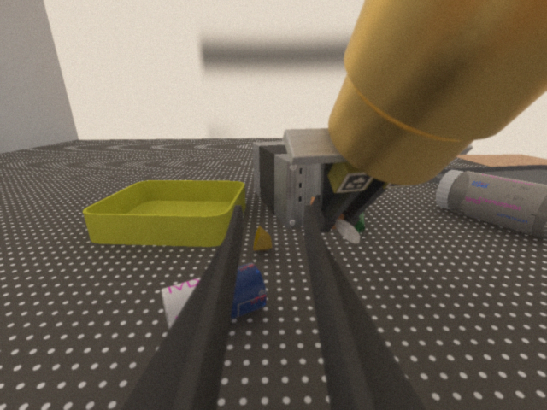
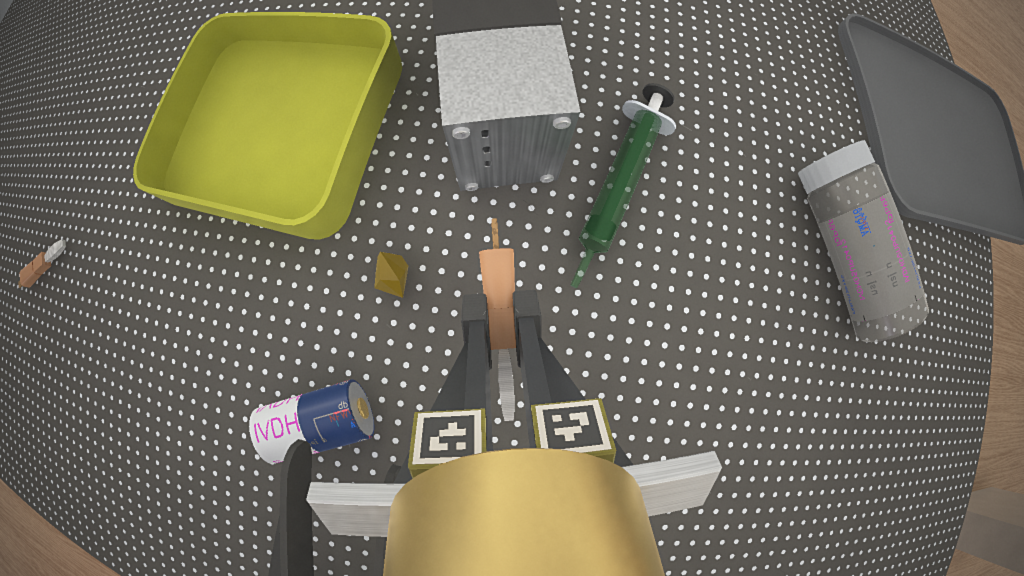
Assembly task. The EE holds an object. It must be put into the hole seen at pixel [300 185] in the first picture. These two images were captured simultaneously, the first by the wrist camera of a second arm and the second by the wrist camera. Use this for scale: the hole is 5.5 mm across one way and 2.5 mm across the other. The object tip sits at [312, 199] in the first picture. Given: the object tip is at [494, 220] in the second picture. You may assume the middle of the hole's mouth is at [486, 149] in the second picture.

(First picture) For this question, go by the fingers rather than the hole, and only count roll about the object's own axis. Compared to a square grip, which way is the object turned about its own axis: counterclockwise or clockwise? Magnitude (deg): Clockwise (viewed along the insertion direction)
Unclear from this view: somewhere between 12 degrees clockwise and 29 degrees counterclockwise. I'd look again from closer, or from another side.
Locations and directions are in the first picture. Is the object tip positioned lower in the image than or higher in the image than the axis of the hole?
Lower
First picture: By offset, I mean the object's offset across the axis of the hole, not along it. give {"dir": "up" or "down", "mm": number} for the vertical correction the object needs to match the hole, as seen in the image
{"dir": "up", "mm": 5.0}
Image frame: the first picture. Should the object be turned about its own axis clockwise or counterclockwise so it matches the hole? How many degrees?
Hard to tell from this view: somewhere between 30 degrees clockwise and 11 degrees counterclockwise. I'd look again from closer, or from another side.
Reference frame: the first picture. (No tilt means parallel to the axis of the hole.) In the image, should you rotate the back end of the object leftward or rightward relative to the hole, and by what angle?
Rightward, 3°
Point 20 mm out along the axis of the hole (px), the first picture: [309, 191]
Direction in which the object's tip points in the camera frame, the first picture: [-0.25, -0.36, 0.90]
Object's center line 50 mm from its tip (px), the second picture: [504, 360]
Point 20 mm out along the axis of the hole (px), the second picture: [492, 201]
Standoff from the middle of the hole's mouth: 25.6 mm
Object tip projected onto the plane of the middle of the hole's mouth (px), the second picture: [486, 155]
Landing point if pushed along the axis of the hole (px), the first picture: [300, 190]
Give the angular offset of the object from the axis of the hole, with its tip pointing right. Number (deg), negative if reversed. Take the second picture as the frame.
3
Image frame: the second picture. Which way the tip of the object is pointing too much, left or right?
It points too much to the right.
